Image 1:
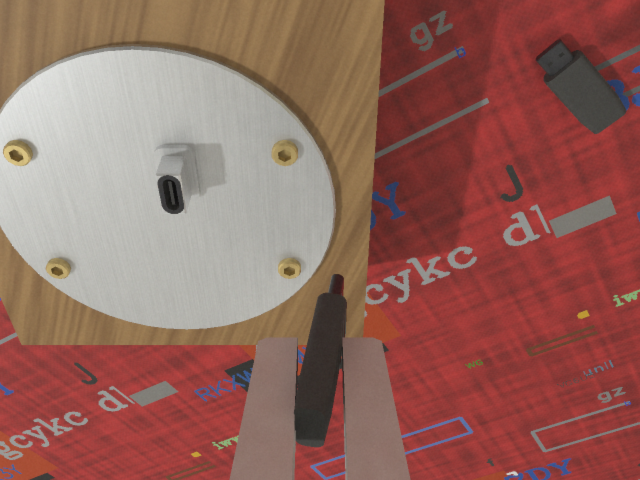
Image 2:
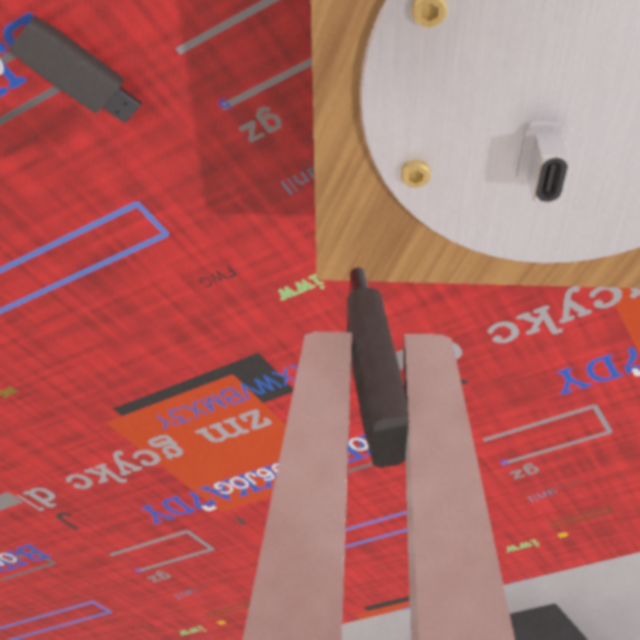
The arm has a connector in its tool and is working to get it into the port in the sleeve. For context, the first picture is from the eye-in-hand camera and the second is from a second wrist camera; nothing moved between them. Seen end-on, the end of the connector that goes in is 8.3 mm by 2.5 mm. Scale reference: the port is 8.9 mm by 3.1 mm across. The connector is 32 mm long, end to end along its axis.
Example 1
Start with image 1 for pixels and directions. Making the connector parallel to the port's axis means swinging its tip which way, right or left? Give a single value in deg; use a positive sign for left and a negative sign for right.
+9
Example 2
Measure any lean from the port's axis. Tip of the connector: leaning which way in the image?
Right
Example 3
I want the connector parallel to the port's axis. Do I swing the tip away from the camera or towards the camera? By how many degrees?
Away, 4°
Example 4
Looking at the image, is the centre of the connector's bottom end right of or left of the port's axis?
Right
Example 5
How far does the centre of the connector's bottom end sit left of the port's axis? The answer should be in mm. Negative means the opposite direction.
-38
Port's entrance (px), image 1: (171, 195)
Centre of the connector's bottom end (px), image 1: (337, 288)
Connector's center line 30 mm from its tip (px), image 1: (311, 419)
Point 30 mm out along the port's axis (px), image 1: (143, 282)
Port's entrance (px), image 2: (551, 180)
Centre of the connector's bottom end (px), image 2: (356, 284)
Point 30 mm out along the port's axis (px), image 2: (582, 285)
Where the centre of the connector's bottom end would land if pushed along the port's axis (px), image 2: (360, 174)
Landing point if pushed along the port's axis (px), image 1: (334, 195)
